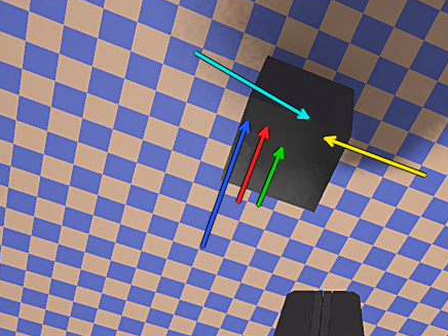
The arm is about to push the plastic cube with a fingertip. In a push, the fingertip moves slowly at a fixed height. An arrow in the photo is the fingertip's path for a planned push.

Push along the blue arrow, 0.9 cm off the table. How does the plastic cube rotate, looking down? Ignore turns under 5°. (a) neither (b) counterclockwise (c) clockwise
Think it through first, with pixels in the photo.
The push goes from [202, 246] to [247, 122].
In the photo, it goes mostly up.
The center of mass is at [290, 132]. Projected to the push's height, it's at [292, 126].
The push's line passes left of the center of mass.
Pushing up, left of the center of mass, turns it clockwise.
Answer: c
